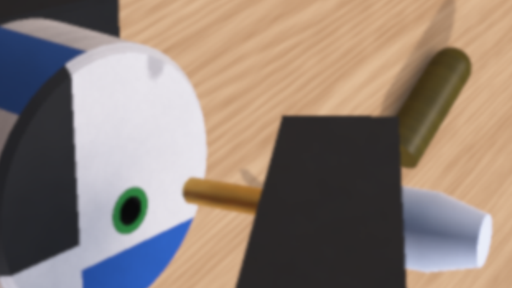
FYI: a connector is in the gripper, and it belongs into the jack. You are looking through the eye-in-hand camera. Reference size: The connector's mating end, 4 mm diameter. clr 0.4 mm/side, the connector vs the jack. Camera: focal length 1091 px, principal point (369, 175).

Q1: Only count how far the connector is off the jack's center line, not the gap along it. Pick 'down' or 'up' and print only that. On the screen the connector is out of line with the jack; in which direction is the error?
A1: up
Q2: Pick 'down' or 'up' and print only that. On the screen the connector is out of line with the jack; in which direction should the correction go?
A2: down
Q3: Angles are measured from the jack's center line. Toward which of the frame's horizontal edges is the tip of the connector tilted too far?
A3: Toward the bottom edge
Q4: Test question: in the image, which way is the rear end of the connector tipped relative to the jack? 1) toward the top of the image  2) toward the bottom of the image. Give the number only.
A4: 1
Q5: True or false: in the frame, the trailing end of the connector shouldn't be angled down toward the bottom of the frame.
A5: False
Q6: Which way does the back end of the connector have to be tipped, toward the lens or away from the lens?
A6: Toward the lens
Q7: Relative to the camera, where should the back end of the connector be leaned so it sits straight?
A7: Toward the camera
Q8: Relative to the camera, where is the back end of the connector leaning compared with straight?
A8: Away from the camera
